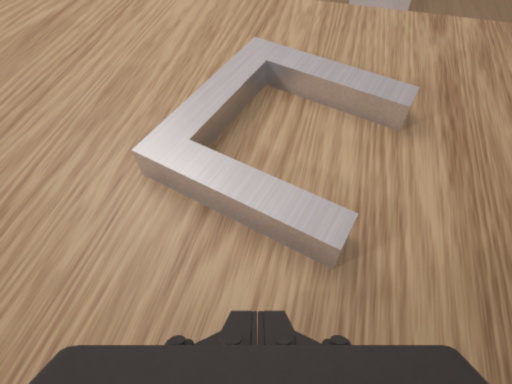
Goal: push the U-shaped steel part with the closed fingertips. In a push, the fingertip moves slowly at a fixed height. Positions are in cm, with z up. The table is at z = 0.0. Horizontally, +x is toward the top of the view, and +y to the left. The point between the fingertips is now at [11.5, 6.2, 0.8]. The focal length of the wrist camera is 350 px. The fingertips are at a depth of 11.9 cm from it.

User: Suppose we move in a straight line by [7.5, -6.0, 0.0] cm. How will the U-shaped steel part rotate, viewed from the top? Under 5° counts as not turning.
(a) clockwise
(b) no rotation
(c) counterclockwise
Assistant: c

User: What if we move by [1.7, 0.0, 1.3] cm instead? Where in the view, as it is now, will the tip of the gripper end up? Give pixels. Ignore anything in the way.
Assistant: [257, 274]
